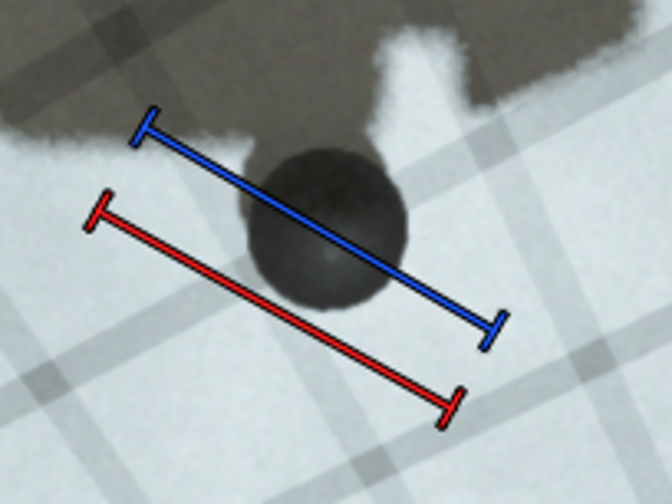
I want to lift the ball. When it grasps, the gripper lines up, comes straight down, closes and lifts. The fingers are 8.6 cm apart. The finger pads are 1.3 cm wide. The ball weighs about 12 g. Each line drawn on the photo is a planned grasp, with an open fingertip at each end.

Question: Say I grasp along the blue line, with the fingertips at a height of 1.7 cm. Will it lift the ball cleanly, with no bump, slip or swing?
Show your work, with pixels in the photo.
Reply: Open fingertips: [144, 127] and [493, 330]
Way in: clear.
The fingers overlap it by 1.7 cm from their tips.
Width at the pads: 3.3 cm
Once gripped, the pads press on it head-on.
Weight: about 12 g
Center of mass: [327, 230], 0.1 cm horizontally from the middle of where it's gripped
The pads can hold that.
Answer: Yes.
